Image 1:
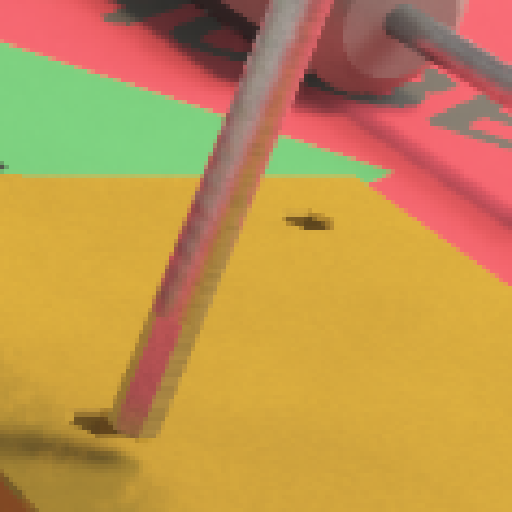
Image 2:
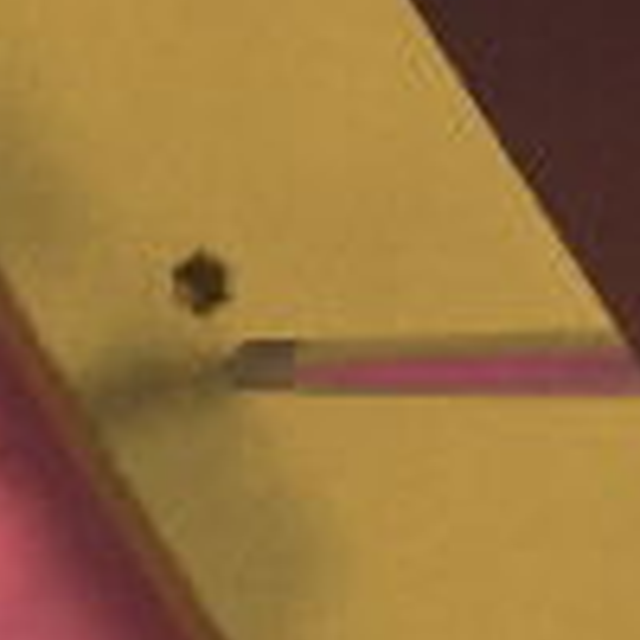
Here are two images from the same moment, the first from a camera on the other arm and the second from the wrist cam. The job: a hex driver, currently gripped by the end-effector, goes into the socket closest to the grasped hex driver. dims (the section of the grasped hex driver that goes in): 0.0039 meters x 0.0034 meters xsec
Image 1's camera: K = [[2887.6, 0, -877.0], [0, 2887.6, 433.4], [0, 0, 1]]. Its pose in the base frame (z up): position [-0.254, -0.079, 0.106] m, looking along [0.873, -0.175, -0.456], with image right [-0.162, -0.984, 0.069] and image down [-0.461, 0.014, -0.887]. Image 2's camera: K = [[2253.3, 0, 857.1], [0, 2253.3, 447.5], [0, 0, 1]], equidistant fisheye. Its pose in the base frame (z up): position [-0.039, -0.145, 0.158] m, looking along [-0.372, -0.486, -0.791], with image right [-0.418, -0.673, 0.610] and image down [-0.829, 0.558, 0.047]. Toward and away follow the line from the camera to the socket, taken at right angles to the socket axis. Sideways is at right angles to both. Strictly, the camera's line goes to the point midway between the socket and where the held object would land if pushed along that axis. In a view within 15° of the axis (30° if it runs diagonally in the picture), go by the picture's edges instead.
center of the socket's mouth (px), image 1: (99, 421)
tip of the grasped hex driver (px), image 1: (131, 429)
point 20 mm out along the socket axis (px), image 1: (158, 185)
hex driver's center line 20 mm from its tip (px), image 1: (225, 193)
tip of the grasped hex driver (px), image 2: (246, 368)
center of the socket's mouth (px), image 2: (201, 285)
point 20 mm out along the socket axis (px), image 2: (316, 279)
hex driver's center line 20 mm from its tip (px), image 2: (400, 366)
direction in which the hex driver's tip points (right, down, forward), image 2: [-0.70, -0.02, 0.72]
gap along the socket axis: 2.4 mm
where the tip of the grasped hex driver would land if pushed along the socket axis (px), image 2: (234, 367)
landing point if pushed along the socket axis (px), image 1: (123, 458)

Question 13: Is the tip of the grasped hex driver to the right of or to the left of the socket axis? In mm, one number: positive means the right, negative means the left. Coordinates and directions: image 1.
2.4

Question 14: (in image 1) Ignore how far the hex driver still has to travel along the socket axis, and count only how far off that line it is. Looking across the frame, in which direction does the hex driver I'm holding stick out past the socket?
To the right.

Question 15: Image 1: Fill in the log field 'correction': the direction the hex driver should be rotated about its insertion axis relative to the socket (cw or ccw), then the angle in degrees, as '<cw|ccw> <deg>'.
cw 15

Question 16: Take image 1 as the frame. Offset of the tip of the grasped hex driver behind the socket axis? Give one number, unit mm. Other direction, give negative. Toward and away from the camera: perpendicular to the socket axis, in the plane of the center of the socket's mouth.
-5.8

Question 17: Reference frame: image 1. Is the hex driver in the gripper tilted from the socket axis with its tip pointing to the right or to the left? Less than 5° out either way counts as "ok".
left

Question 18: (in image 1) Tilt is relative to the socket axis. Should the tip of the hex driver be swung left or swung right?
It should be swung right.
